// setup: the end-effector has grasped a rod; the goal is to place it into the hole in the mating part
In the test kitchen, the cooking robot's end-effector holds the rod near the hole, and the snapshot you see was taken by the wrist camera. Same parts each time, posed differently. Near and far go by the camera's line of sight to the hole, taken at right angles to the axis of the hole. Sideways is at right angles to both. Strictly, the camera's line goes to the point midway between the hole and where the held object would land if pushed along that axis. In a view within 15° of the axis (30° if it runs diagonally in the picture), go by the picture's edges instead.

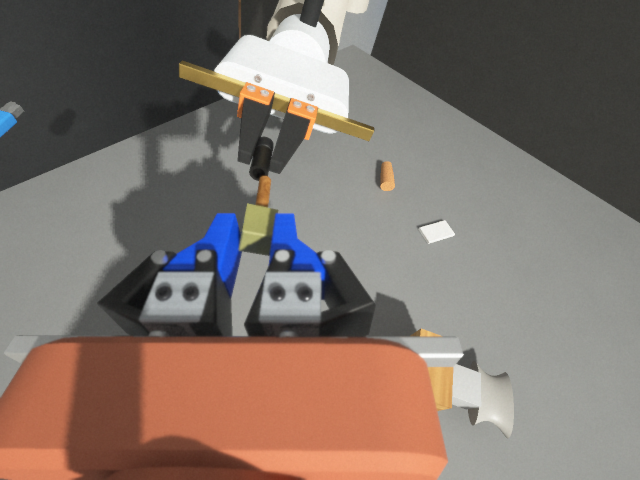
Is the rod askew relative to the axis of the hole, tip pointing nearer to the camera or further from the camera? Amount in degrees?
nearer, 1°
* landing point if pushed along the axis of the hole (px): (266, 174)

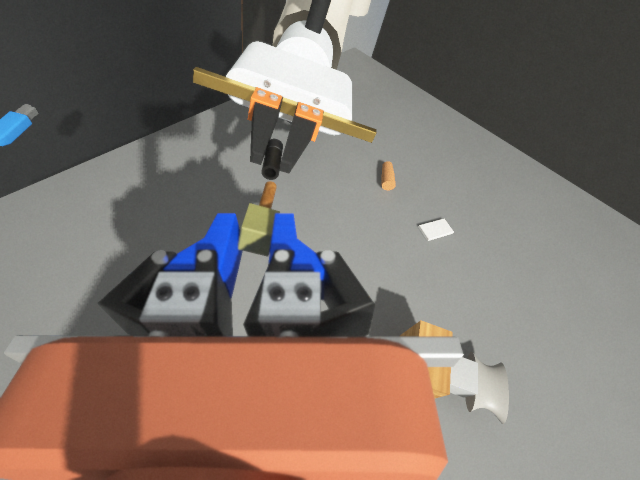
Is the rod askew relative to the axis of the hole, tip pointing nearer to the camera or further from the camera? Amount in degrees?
further, 4°
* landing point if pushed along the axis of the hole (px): (274, 167)

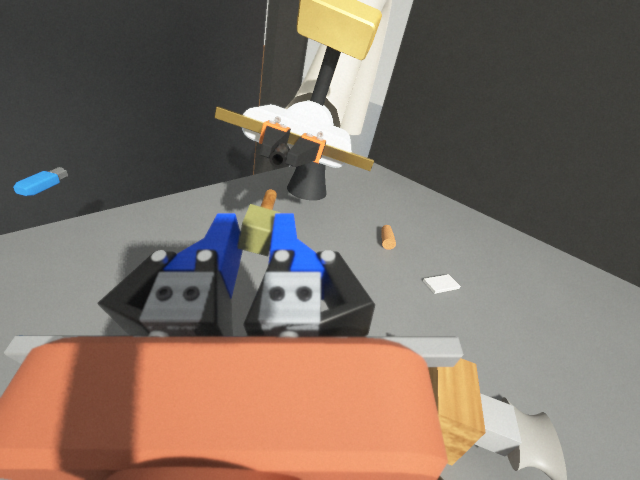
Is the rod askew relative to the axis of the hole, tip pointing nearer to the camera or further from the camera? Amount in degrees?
nearer, 8°
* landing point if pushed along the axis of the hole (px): (278, 178)

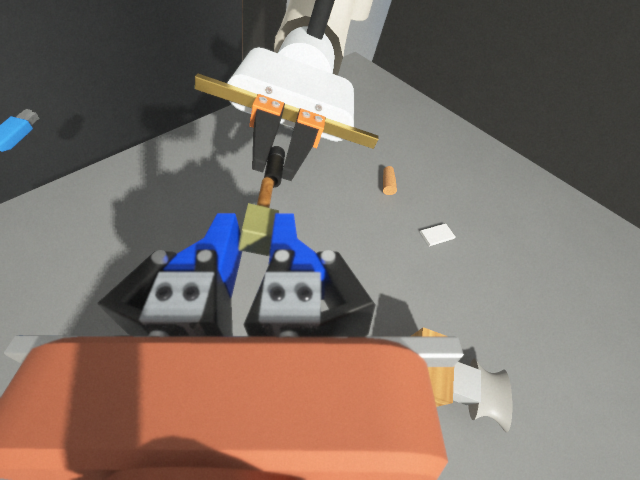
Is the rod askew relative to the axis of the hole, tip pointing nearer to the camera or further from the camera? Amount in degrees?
0°
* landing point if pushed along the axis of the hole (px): (270, 168)

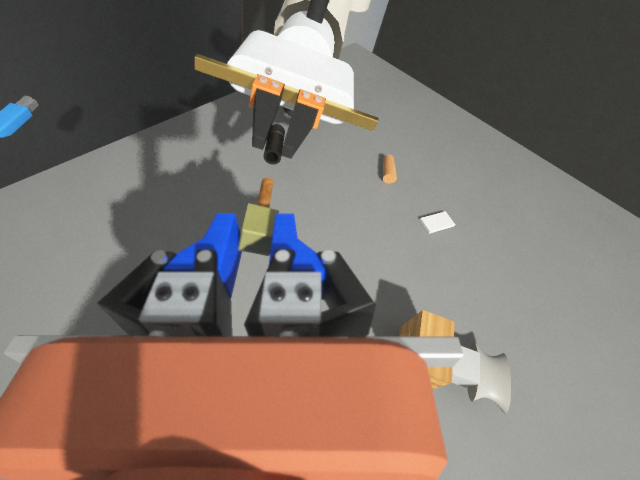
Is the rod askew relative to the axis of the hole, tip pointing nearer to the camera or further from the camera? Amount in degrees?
0°
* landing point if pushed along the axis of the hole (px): (272, 157)

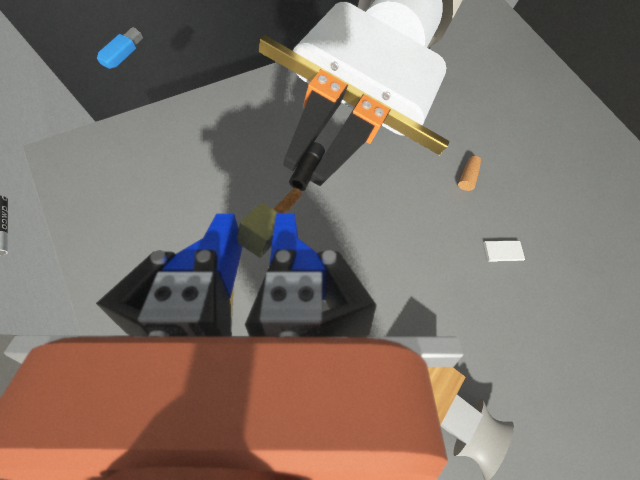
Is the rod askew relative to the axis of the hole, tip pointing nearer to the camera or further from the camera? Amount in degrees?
further, 16°
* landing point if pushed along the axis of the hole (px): (300, 185)

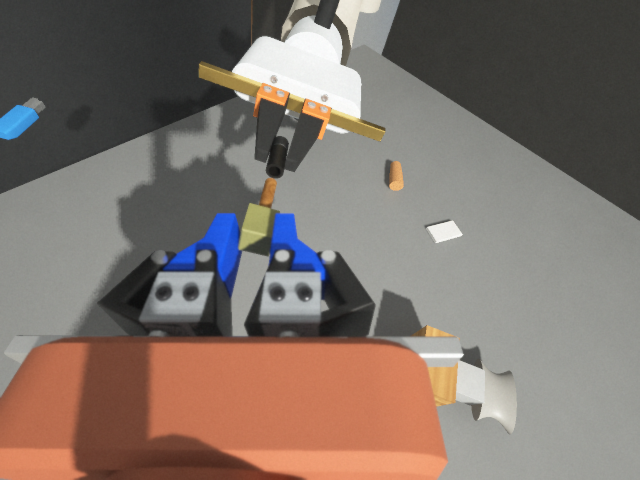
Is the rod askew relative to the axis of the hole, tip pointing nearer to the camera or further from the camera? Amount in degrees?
further, 1°
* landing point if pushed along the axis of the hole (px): (274, 168)

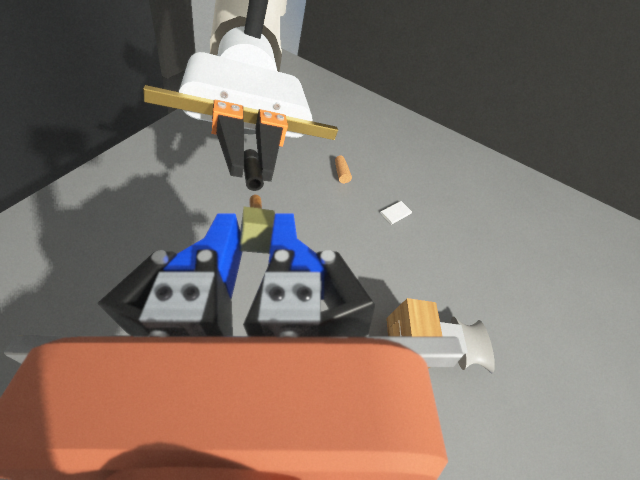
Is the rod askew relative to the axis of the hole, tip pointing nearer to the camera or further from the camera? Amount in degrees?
further, 18°
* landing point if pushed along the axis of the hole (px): (252, 184)
